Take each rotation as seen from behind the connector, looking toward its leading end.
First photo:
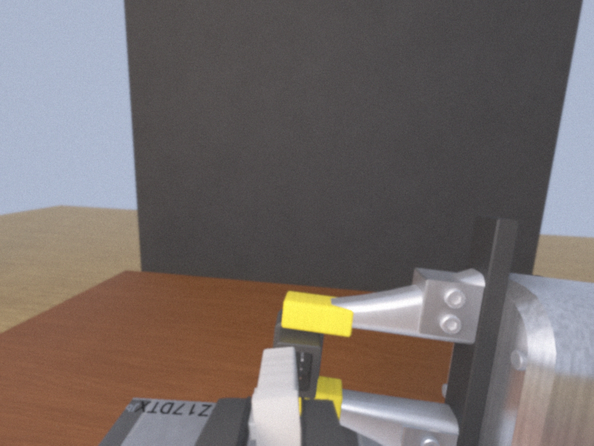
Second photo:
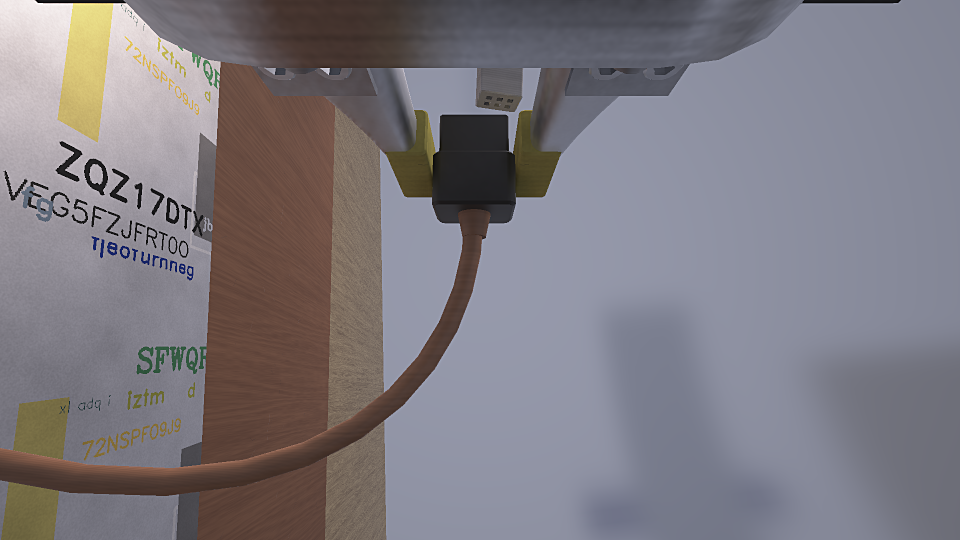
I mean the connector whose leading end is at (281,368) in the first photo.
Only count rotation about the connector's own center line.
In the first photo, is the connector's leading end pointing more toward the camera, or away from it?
away
